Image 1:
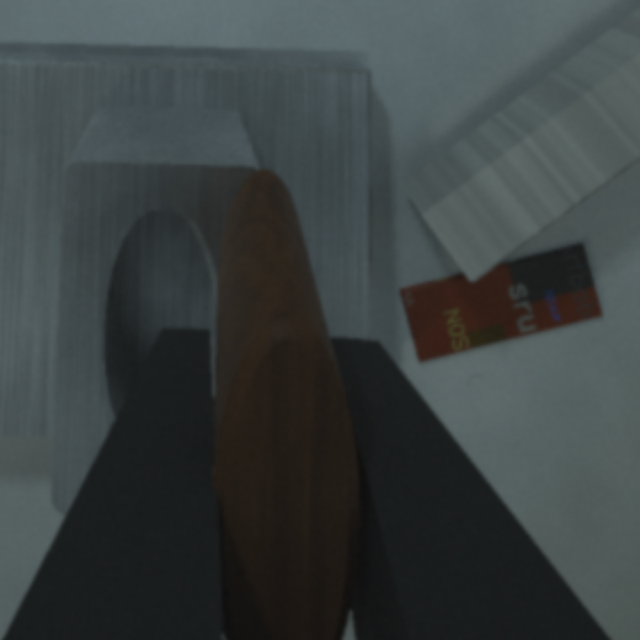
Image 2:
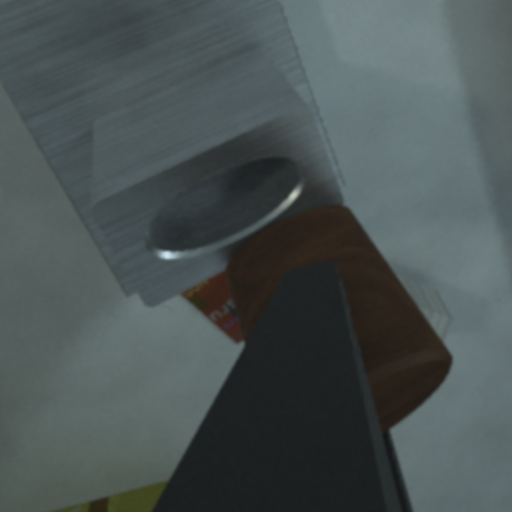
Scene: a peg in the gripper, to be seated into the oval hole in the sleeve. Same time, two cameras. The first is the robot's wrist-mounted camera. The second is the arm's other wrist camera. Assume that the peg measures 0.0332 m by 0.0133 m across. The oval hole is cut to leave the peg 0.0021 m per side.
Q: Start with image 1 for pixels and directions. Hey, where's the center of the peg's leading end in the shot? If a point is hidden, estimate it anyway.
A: [261, 278]
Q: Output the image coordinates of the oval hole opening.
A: [159, 336]
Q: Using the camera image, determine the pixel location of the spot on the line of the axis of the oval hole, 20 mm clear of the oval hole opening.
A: [155, 417]
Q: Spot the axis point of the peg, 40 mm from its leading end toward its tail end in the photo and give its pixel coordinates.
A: [278, 449]
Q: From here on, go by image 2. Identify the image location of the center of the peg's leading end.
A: [289, 239]
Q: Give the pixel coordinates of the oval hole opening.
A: [228, 206]
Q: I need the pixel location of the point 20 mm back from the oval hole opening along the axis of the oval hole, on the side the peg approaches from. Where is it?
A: [247, 263]
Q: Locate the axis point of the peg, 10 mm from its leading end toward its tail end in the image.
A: [301, 265]
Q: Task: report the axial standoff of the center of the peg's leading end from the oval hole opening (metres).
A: 0.0016 m
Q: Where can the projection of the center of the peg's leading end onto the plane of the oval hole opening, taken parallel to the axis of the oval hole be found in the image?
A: [287, 235]
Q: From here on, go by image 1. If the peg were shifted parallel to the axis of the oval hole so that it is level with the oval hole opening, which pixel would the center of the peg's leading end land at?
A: [259, 273]
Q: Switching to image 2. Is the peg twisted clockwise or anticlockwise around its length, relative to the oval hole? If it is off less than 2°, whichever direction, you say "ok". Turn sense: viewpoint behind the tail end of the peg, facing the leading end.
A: ok
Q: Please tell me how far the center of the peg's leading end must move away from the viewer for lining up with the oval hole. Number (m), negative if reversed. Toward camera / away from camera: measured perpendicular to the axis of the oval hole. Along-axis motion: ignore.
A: -0.0153
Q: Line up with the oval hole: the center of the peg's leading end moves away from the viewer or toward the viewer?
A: Toward
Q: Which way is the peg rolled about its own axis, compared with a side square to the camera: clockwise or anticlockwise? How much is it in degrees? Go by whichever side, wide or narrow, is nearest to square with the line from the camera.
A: Clockwise, 3°
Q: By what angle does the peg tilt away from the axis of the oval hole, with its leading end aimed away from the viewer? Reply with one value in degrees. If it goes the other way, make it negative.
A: 4
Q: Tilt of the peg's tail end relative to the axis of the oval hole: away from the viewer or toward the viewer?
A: Toward
